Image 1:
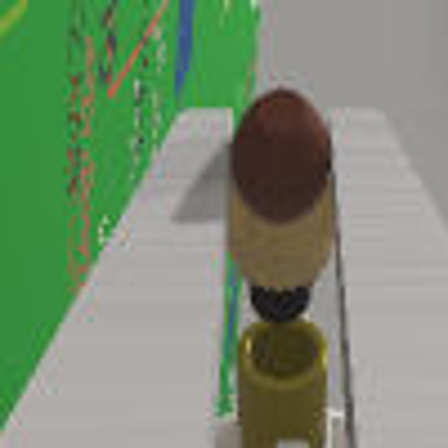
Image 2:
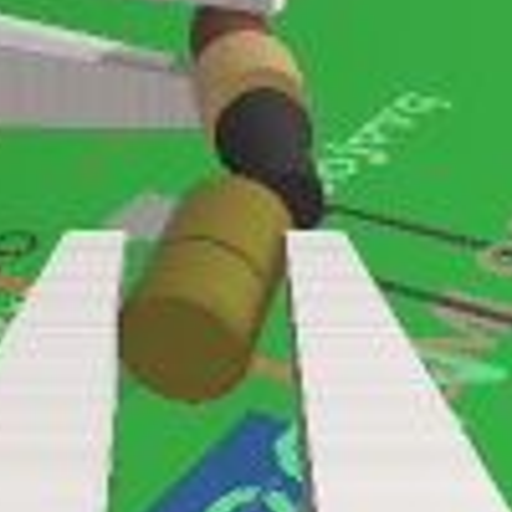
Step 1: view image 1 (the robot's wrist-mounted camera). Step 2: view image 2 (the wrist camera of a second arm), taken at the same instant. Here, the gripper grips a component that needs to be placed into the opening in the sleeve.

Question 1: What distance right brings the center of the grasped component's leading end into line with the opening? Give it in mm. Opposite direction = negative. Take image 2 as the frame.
-5
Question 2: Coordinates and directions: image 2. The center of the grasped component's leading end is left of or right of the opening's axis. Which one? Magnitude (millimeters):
right, 5 mm
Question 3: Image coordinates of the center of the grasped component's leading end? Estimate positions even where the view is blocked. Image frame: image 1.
(280, 294)
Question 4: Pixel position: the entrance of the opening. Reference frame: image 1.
(282, 350)
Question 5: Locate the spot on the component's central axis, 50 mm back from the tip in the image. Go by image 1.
(280, 157)
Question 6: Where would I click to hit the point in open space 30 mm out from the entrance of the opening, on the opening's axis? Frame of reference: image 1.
(281, 216)
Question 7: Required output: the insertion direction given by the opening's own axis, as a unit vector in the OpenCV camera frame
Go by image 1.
[-0.01, 0.78, 0.62]
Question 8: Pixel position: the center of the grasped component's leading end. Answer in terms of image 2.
(286, 205)
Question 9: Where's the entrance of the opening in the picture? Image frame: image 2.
(233, 229)
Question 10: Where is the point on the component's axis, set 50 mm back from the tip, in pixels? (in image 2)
(230, 41)
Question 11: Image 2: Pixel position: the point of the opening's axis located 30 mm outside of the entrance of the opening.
(283, 118)
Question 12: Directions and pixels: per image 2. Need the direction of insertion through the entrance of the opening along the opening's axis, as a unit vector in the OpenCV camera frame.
[-0.23, 0.44, -0.87]
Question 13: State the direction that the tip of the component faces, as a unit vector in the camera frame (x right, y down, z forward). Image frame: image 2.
[0.12, 0.45, -0.88]
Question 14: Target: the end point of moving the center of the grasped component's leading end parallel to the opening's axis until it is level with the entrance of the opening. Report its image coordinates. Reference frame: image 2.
(274, 236)
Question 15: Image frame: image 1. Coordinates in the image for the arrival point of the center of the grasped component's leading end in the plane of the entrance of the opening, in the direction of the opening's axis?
(280, 324)
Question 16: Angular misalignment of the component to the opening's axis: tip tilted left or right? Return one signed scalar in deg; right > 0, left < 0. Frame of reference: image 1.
-0.2
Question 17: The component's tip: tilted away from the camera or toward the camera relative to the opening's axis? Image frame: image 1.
away
